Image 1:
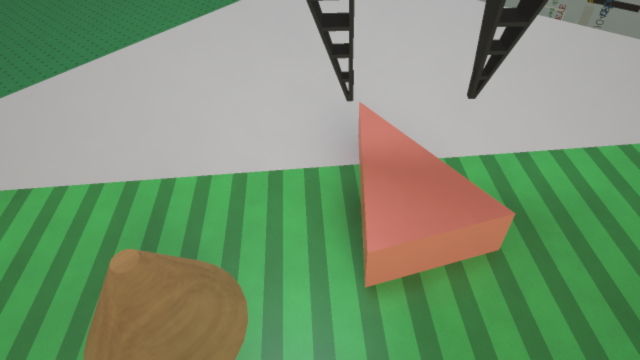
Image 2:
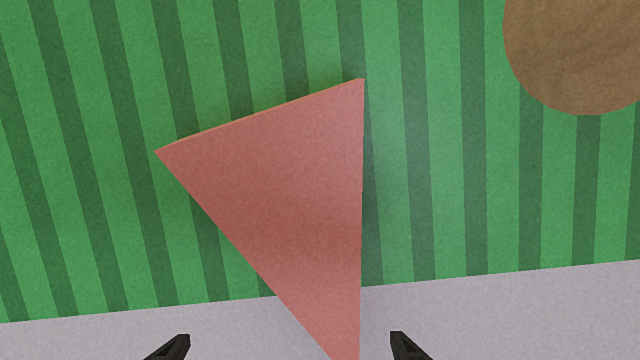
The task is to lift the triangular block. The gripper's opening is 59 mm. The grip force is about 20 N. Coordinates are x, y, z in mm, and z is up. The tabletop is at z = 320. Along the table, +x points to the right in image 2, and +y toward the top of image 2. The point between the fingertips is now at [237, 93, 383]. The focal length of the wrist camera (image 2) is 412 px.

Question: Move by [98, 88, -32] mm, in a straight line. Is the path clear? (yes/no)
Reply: no

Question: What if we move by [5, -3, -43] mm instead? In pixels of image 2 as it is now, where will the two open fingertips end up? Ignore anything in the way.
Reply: [235, 279] and [383, 277]
